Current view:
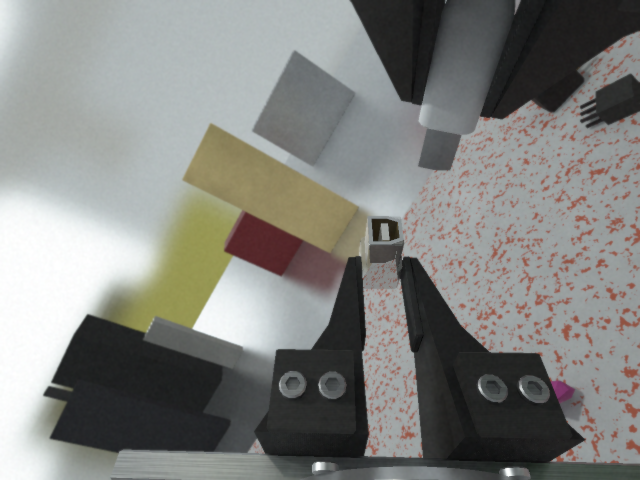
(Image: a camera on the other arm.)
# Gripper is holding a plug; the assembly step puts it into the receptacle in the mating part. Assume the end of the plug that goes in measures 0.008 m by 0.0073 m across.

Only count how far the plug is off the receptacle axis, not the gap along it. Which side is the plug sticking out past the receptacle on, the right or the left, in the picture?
right

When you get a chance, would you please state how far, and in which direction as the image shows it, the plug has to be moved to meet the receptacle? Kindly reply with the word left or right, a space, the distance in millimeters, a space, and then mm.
left 8.8 mm

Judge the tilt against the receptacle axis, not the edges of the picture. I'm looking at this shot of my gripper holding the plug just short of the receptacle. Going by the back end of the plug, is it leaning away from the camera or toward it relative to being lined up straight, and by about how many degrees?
Away from the camera, 6°

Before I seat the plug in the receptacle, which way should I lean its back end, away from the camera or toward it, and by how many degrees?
Toward the camera, by 6 degrees.

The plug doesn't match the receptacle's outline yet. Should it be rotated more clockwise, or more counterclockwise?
It should be rotated more counterclockwise.
